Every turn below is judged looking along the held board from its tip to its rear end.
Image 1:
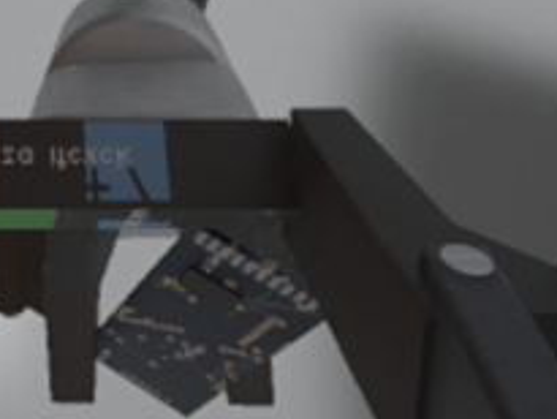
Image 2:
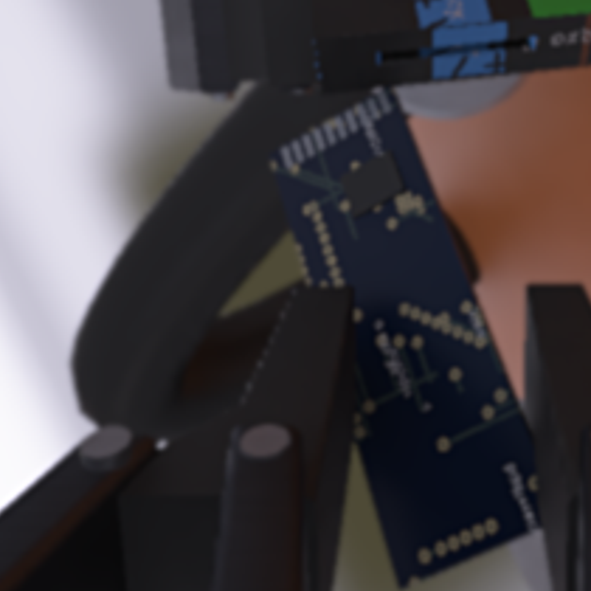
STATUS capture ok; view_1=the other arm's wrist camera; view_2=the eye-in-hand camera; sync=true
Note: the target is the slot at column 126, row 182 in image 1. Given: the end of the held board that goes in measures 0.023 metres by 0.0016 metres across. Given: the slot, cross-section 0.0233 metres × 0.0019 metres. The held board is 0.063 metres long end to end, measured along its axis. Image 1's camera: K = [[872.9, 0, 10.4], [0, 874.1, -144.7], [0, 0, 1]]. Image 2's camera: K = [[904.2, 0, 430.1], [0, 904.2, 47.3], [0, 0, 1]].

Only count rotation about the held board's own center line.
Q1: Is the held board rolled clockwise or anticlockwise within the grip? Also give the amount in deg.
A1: 25 deg clockwise

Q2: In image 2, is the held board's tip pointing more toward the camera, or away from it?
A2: away

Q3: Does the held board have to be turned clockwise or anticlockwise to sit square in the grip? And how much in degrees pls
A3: 25 deg anticlockwise
